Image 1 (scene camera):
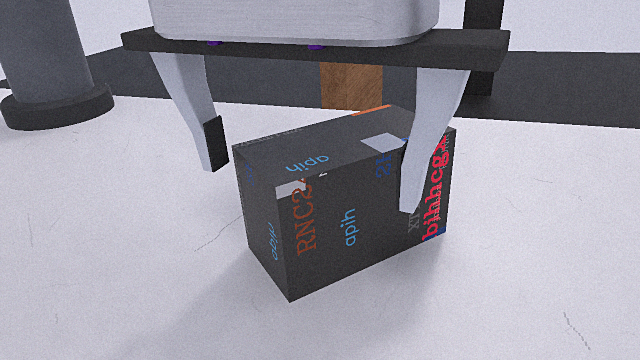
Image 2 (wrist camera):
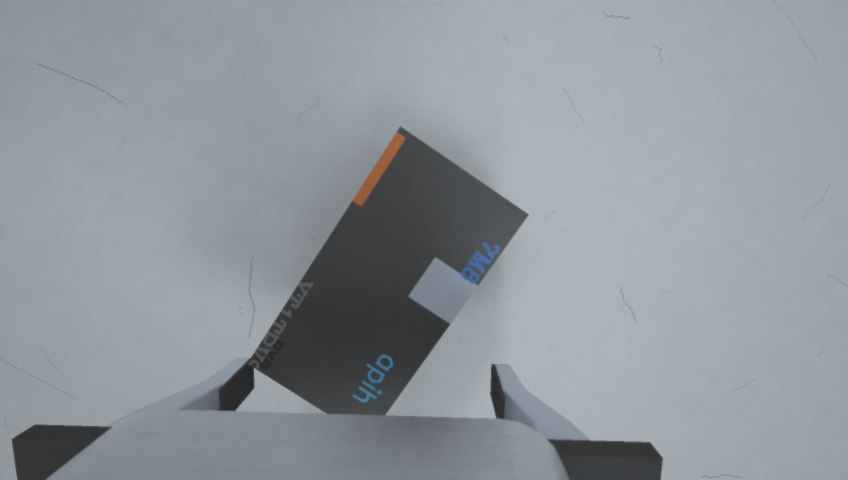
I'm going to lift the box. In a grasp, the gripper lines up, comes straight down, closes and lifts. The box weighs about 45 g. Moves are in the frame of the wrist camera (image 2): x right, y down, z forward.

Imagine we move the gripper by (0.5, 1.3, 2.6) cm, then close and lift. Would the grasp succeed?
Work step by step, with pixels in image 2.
Open fingertips: (293, 386) and (492, 391)
Their height above the table: 2.1 cm
Way in: clear.
The fingers overlap it by 3.1 cm from their tips.
They meet a corner or a slope.
That's too steep for friction to hold.
Answer: No
